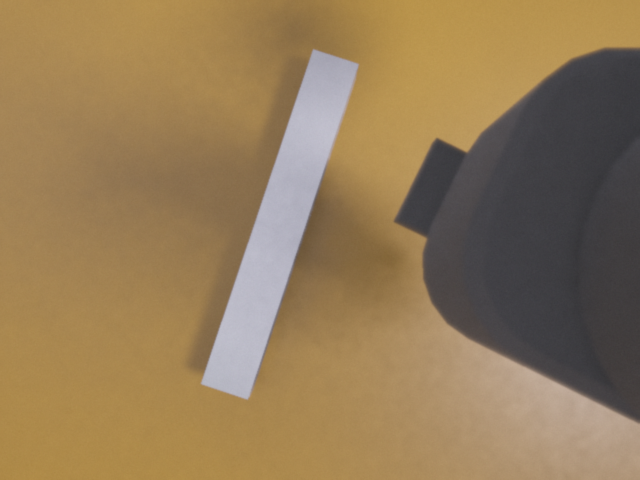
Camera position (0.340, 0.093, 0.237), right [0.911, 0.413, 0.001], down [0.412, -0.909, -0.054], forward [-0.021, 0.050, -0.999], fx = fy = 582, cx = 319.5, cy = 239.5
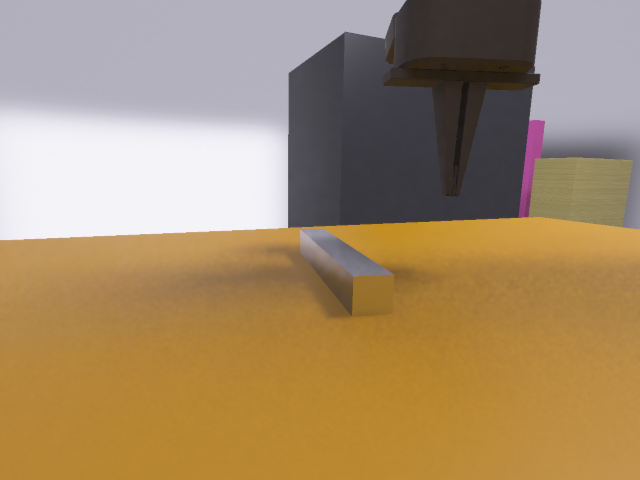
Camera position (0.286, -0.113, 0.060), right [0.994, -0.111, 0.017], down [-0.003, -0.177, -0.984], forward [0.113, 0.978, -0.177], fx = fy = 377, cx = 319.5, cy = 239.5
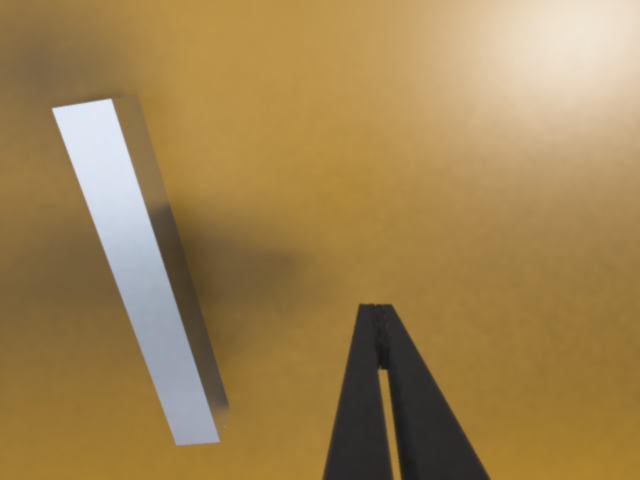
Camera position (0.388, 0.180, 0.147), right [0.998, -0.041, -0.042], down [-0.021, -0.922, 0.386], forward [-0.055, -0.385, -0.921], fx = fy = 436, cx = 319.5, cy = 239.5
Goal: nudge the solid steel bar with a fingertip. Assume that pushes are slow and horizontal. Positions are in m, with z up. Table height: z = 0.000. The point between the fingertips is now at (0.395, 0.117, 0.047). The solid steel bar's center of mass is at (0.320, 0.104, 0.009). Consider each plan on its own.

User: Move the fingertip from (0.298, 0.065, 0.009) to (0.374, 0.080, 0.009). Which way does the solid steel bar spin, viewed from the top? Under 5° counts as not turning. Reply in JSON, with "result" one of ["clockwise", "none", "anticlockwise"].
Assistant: {"result": "anticlockwise"}

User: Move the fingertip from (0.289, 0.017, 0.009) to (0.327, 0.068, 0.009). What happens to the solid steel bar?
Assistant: It slides, and turns counterclockwise by about 15° (seen from above).

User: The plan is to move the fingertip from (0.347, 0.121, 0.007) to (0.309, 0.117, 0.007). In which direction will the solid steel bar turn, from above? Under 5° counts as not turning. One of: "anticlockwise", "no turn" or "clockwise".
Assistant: anticlockwise
